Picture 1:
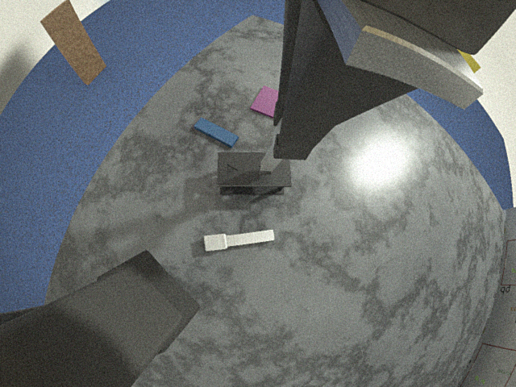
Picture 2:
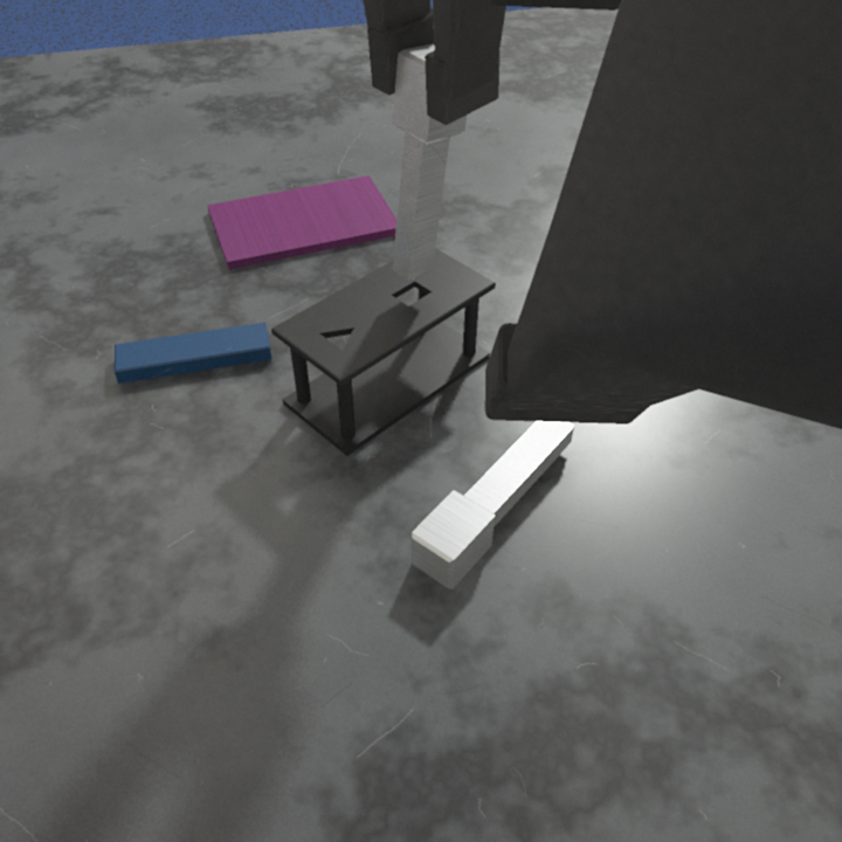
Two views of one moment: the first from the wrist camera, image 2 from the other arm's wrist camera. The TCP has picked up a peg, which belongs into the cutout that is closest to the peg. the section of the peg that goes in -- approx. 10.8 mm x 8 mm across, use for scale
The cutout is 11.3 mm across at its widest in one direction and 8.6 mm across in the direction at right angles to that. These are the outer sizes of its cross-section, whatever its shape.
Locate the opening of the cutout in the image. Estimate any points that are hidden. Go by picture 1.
(264, 170)
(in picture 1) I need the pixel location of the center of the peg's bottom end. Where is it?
(266, 166)
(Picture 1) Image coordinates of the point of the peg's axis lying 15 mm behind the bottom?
(270, 161)
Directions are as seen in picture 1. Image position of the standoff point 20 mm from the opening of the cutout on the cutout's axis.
(267, 162)
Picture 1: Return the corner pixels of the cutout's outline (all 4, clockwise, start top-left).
(258, 165), (270, 166), (271, 174), (259, 174)
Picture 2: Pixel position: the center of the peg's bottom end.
(412, 271)
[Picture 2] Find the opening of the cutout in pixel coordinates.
(411, 293)
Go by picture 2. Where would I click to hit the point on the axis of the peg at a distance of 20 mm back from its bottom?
(418, 217)
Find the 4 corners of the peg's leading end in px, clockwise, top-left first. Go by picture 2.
(394, 271), (416, 262), (429, 272), (408, 280)
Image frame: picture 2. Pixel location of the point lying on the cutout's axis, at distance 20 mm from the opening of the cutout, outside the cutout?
(411, 243)
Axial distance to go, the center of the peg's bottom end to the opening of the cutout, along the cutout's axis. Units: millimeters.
8.9 mm
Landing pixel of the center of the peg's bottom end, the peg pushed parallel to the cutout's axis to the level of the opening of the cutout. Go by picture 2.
(412, 293)
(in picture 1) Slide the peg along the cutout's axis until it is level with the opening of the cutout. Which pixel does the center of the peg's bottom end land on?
(265, 170)
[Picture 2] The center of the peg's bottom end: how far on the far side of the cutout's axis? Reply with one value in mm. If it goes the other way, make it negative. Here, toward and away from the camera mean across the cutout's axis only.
0.0
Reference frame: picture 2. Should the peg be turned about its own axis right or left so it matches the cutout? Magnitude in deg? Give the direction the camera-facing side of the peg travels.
Right, 2.7°
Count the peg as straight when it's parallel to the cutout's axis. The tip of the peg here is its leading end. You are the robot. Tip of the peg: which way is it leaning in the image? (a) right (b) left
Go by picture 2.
b
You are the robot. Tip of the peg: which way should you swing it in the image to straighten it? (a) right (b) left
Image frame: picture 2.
a
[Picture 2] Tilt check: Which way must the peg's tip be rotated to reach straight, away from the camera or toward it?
The tip must be rotated 3.5° away from the camera.
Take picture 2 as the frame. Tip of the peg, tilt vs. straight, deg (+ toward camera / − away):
3.5°
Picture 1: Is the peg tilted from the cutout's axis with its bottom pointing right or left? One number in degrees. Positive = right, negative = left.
-6.6
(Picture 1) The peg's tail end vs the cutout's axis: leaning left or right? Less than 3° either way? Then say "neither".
Right
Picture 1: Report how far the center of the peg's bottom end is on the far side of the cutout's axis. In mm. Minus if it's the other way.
0.0
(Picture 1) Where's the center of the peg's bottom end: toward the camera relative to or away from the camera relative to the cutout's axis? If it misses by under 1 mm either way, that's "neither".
neither
